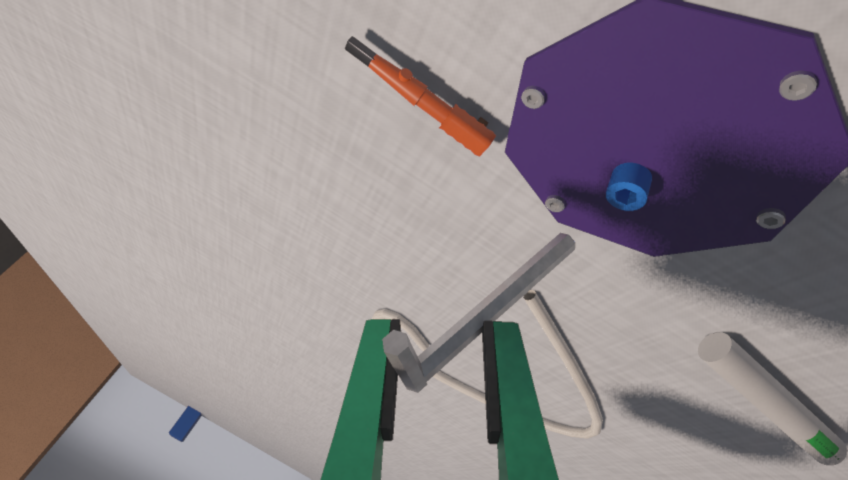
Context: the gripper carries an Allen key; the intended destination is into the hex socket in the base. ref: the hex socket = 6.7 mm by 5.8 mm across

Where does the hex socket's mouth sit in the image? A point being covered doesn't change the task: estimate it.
(625, 196)
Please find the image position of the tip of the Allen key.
(568, 240)
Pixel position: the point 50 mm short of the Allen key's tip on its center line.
(436, 357)
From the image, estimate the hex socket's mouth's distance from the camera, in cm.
15.8 cm
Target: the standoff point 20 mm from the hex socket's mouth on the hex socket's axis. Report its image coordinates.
(611, 247)
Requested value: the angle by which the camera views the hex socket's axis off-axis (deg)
44.8°
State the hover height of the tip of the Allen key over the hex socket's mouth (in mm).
19.4 mm
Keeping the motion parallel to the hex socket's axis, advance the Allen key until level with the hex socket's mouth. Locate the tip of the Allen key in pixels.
(585, 193)
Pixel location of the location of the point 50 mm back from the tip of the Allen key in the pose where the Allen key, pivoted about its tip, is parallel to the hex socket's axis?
(511, 400)
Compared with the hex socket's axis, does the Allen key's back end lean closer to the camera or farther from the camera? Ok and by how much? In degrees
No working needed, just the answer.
Farther, 6.7°
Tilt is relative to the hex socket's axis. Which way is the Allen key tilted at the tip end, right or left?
Right
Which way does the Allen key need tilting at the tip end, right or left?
Left
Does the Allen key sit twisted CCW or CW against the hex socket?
It sits twisted 11.7° CW.
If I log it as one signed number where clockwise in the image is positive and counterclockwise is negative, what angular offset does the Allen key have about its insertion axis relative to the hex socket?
11.7°
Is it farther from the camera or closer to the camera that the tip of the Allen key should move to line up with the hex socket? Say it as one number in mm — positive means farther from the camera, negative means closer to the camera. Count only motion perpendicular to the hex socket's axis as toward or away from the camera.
-3.0
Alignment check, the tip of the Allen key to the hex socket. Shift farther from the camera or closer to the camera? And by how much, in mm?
Closer, 3.0 mm
